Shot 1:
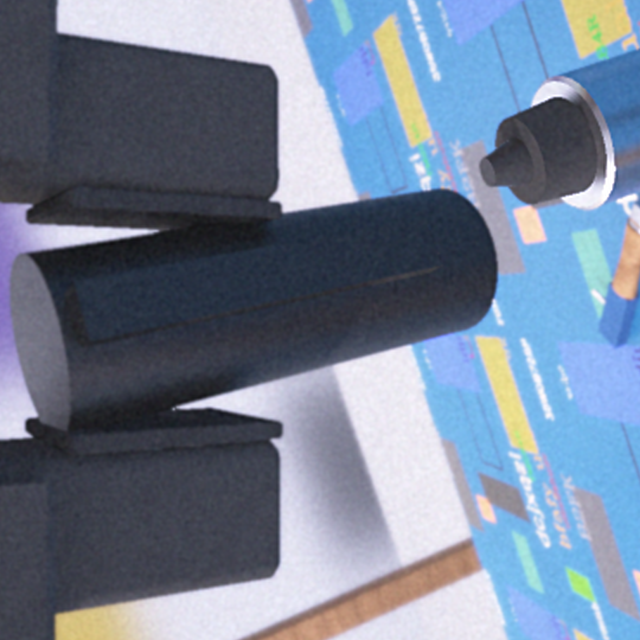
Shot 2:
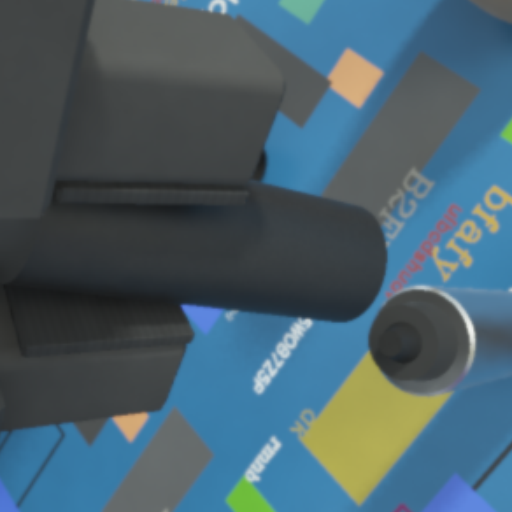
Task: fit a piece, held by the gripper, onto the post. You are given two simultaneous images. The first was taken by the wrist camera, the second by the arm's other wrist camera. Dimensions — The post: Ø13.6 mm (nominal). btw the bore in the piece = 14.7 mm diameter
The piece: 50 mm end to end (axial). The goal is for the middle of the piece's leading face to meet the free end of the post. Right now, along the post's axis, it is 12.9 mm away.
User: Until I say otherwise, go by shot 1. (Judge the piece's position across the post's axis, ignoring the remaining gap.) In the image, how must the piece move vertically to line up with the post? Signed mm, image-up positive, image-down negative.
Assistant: +8.8 mm
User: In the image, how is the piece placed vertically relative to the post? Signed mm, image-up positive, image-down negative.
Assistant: -8.8 mm
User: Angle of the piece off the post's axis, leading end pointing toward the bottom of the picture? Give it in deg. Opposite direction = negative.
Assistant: 7
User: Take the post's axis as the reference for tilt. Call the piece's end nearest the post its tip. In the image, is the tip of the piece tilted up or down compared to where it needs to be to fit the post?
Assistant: down
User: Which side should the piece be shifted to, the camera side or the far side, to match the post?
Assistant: The far side, 8.6 mm.
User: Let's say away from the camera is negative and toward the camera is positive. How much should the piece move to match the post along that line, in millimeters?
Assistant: -8.6 mm
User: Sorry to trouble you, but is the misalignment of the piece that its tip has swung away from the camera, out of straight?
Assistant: Yes
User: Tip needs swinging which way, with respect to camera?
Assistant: Toward the camera.
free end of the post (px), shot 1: [487, 172]
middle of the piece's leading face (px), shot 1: [447, 259]
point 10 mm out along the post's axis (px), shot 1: [420, 195]
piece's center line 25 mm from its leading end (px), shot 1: [270, 297]
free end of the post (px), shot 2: [389, 343]
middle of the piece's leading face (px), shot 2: [344, 263]
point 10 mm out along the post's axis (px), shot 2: [362, 346]
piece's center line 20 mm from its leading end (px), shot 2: [235, 243]
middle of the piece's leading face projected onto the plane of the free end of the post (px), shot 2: [380, 266]
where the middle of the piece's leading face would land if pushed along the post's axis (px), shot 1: [539, 226]
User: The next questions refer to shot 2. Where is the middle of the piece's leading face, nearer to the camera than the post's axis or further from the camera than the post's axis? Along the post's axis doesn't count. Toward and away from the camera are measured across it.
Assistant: further
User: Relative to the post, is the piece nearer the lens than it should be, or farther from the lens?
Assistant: Farther
